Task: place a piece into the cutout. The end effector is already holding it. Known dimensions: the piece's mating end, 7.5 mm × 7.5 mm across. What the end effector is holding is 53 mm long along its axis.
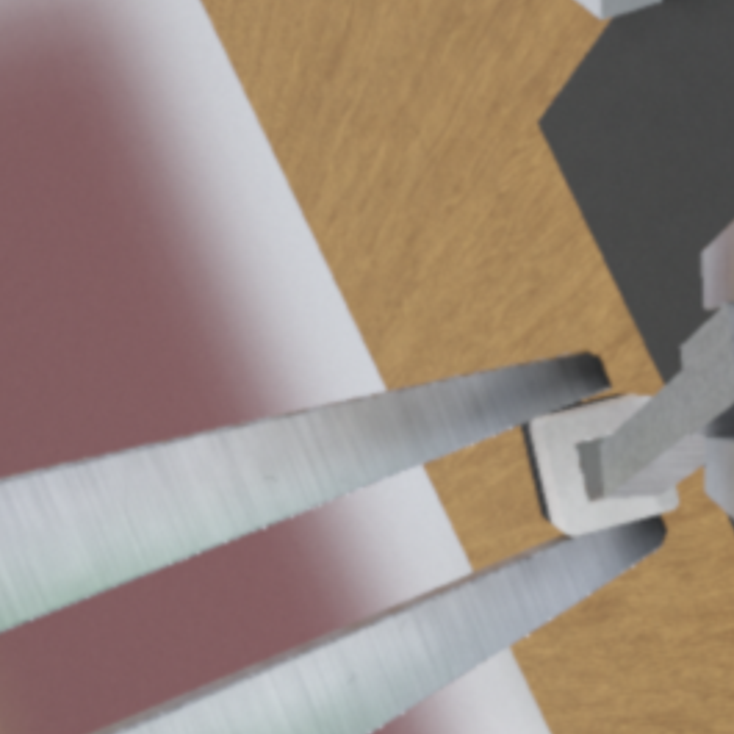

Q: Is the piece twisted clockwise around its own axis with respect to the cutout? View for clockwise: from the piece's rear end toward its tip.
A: yes

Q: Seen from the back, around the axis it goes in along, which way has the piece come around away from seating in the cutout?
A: Clockwise

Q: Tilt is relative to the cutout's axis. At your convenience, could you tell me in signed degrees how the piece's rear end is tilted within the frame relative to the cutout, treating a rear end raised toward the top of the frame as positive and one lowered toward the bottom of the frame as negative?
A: +17.5°

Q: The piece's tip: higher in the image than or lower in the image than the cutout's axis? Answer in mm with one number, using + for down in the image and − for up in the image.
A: 0.0

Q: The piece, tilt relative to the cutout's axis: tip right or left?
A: left

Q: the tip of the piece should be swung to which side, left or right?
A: right

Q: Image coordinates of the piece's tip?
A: (628, 470)

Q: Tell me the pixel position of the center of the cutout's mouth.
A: (611, 465)

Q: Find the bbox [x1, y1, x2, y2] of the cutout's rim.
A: [575, 429, 646, 502]

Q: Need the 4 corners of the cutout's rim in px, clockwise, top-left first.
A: (575, 443), (633, 429), (646, 487), (589, 502)

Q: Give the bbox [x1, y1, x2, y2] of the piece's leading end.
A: [599, 443, 657, 498]

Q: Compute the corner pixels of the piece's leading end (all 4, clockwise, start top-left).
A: (599, 444), (652, 443), (657, 496), (604, 498)

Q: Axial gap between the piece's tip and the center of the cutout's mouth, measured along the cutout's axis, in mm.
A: Hard to tell when looking along the axis: roughly 7 to 29 mm. A side view would settle it.

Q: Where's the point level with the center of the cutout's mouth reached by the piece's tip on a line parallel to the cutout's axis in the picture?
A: (613, 465)
